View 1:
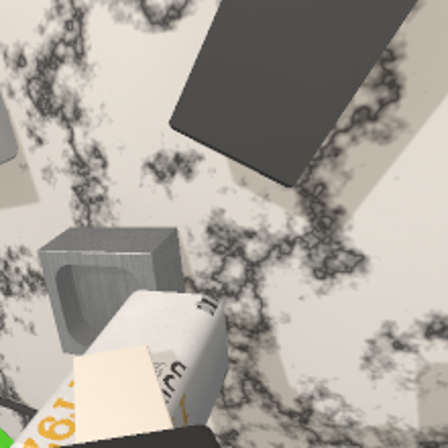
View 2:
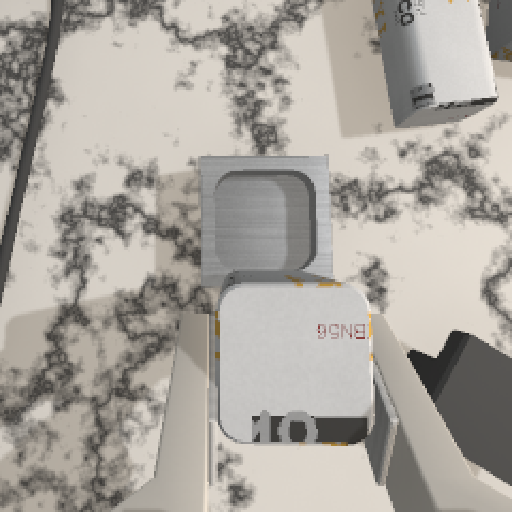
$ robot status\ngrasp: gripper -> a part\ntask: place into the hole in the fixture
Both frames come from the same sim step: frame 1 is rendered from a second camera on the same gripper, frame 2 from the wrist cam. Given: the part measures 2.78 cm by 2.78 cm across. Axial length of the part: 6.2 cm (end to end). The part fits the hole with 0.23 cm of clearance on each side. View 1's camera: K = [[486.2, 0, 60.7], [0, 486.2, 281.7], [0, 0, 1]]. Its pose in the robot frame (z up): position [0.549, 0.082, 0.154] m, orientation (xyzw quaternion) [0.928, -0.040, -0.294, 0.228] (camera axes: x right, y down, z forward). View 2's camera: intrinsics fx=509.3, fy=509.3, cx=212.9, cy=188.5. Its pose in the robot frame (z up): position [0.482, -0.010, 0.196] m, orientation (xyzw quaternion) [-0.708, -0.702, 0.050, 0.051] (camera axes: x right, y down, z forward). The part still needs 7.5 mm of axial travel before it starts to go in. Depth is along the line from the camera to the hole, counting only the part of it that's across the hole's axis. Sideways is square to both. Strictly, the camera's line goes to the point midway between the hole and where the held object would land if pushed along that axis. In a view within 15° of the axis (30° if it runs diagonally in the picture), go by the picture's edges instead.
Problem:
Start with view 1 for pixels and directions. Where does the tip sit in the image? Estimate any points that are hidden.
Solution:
(178, 332)
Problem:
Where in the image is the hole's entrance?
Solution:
(101, 309)
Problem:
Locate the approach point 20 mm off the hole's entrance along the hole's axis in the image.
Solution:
(70, 341)
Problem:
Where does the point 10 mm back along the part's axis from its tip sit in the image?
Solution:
(166, 352)
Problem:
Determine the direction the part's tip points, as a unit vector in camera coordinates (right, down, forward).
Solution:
[0.50, -0.48, 0.72]
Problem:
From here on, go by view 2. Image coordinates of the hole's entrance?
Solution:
(265, 219)
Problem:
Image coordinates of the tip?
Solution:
(269, 317)
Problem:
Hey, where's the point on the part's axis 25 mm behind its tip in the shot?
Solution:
(276, 330)
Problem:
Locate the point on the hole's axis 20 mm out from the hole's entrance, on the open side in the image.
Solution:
(272, 213)
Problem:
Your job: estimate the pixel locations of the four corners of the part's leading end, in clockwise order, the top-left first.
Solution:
(224, 272), (313, 272), (315, 363), (225, 362)
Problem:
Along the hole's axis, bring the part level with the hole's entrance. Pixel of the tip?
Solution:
(266, 314)
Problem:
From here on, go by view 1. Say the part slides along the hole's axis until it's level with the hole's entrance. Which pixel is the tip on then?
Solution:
(187, 319)
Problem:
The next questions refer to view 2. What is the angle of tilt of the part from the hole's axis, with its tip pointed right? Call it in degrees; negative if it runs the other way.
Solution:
2
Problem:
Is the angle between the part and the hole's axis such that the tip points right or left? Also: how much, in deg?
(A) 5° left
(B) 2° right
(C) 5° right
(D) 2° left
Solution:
B
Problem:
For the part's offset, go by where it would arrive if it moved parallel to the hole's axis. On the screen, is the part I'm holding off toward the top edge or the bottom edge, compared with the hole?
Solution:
bottom
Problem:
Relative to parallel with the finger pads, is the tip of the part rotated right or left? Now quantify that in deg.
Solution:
2° right
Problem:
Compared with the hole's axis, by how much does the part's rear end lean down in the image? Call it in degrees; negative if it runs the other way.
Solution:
1
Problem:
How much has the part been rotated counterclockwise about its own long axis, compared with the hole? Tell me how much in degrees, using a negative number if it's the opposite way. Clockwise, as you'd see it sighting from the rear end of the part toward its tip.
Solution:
0
